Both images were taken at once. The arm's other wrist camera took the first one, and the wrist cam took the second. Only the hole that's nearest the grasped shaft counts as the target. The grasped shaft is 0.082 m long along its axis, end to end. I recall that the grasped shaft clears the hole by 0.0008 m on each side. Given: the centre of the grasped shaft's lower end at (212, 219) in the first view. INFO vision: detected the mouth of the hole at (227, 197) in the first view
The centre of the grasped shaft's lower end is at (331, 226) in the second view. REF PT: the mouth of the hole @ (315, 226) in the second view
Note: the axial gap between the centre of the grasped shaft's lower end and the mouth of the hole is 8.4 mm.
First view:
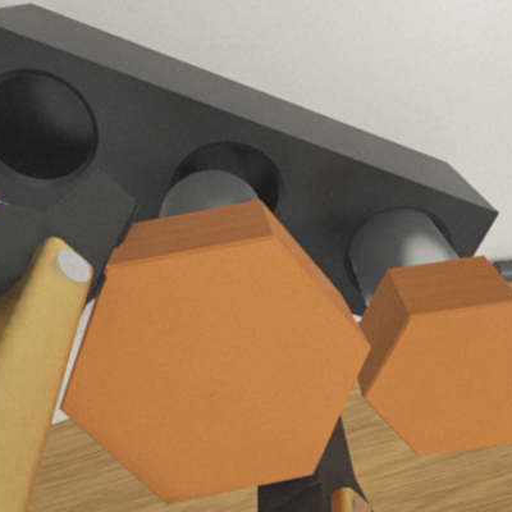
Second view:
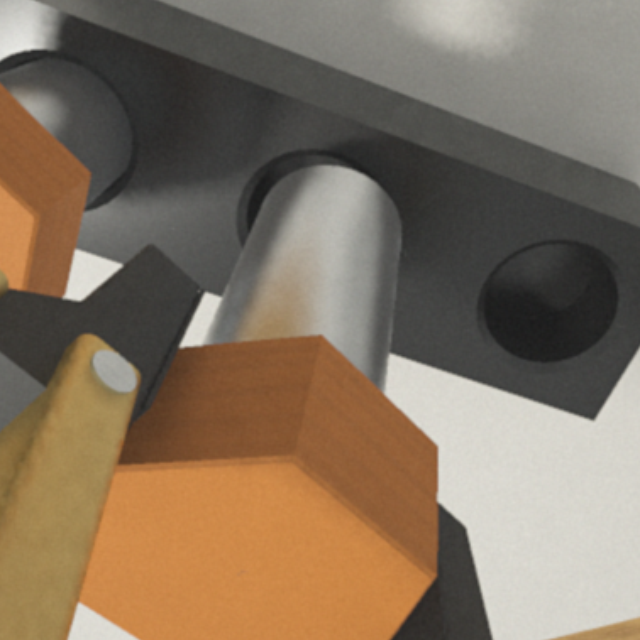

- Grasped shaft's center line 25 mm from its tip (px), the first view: (212, 247)
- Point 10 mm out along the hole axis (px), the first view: (226, 210)
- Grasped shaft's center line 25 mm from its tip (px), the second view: (313, 295)
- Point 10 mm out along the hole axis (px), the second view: (310, 243)
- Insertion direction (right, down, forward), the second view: [0.03, -0.44, 0.90]
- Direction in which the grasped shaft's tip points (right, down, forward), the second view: [0.09, -0.56, 0.82]
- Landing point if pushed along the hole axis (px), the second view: (334, 212)
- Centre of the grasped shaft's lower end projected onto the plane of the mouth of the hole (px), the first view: (213, 207)

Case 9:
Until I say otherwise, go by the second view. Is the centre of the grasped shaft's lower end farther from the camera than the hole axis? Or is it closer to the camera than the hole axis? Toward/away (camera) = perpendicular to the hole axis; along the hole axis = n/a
Closer

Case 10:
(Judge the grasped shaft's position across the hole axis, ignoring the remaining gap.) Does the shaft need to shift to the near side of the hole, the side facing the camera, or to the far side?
far

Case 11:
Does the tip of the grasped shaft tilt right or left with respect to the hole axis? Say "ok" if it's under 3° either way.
ok

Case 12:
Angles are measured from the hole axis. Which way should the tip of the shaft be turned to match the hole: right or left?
Left

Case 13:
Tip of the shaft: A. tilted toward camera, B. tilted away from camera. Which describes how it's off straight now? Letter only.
A

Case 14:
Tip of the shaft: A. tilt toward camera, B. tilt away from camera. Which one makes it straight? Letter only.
B
